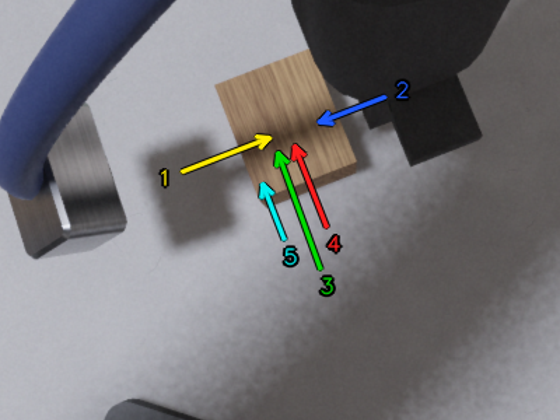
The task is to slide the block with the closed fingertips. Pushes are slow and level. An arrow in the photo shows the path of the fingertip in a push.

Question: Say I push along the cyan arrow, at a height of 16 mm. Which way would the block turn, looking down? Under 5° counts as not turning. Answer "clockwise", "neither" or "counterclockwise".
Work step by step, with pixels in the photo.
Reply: The push goes from (284, 239) to (262, 184).
In the photo, it goes mostly up.
The center of mass is at (288, 130).
The push's line passes left of the center of mass.
Pushing up, left of the center of mass, turns it clockwise.
Answer: clockwise
